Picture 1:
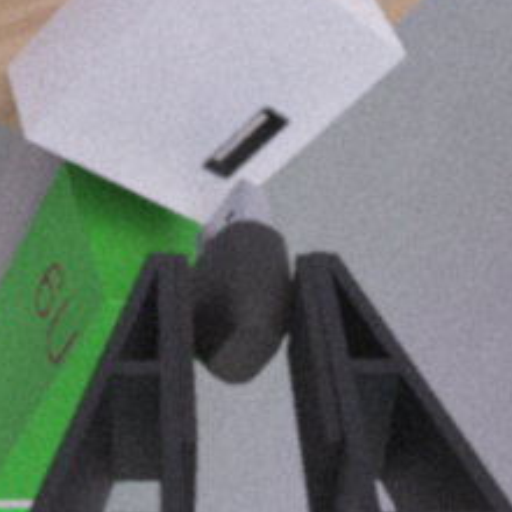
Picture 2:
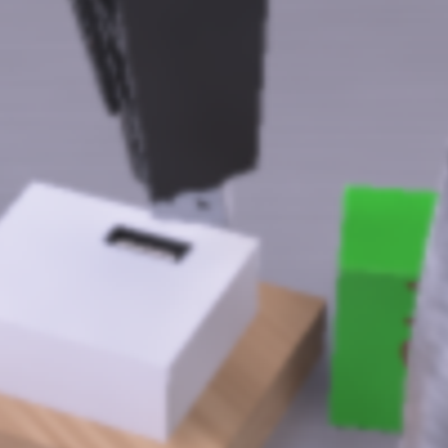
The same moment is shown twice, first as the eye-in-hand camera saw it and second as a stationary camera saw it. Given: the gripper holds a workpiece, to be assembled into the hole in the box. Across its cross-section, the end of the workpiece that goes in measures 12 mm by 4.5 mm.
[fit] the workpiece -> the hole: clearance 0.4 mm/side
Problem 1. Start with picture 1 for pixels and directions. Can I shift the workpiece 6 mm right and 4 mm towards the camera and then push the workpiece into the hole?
Not yet. Swing the workpiece's rear end 9° right and 17° away from the camera, pivoting on its tip. Twist it 10° clockwise, as seen from its rear end. Then make that move, and slide it straight in.

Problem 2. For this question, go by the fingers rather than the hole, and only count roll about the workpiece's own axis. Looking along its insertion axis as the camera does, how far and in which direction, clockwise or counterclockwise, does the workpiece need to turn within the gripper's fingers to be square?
It needs to turn 32° counterclockwise in the fingers.
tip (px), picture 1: x=230, y=214
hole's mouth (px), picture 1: x=245, y=144
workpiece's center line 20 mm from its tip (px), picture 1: x=238, y=301
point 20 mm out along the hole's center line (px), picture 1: x=290, y=248
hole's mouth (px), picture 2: x=147, y=243
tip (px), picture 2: x=192, y=213
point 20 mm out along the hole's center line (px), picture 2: x=149, y=138
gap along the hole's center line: 7 mm
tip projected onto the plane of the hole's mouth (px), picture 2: x=191, y=252
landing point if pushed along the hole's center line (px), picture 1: x=215, y=177
